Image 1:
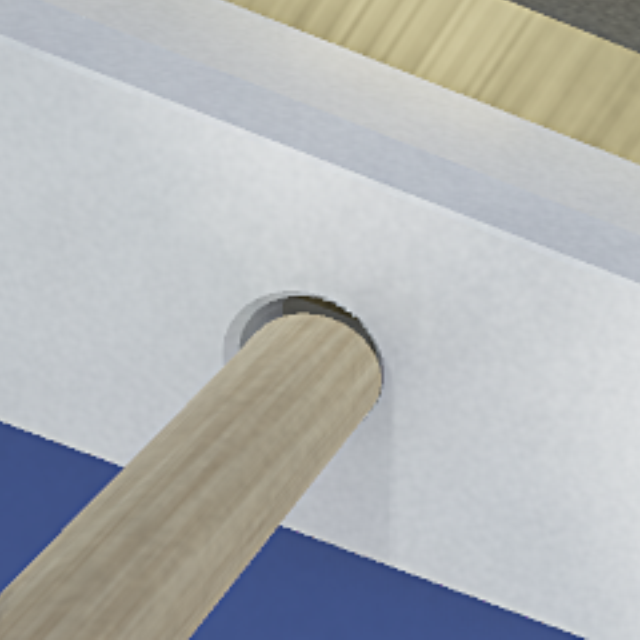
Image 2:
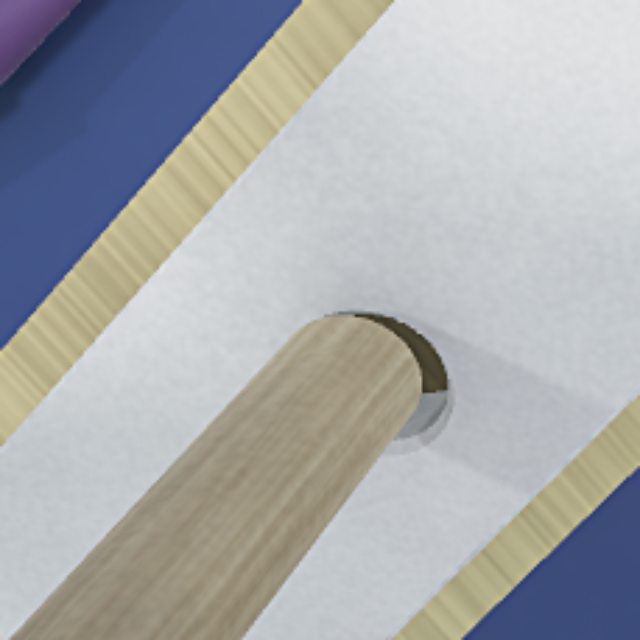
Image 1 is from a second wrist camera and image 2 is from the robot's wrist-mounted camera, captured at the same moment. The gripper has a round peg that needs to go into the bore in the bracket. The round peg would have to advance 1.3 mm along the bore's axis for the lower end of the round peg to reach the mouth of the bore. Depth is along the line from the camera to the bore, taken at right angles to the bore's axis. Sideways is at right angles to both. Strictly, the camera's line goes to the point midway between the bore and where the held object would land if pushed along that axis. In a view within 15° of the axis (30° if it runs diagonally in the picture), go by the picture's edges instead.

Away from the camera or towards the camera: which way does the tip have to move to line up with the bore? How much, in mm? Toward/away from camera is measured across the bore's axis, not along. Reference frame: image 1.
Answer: away, 2.0 mm

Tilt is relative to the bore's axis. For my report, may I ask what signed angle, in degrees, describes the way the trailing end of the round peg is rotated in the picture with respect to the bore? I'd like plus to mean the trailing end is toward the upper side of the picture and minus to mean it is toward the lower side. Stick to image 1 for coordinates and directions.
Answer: -3°

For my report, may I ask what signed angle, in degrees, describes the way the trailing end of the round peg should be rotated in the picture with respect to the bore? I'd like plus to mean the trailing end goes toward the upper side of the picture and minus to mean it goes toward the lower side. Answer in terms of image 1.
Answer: +3°
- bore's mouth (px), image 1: (303, 364)
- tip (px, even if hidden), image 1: (319, 365)
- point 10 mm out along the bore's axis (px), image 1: (227, 436)
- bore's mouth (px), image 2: (370, 384)
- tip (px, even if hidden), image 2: (357, 369)
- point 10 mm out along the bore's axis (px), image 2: (294, 470)
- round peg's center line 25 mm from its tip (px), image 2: (158, 606)
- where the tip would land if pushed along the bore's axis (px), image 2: (366, 358)
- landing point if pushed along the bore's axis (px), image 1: (328, 356)

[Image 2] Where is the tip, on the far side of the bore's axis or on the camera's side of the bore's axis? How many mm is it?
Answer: camera's side, 1.7 mm

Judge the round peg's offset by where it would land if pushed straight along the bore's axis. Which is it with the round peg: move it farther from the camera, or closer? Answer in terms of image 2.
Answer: Move it farther from the camera, 1.7 mm.
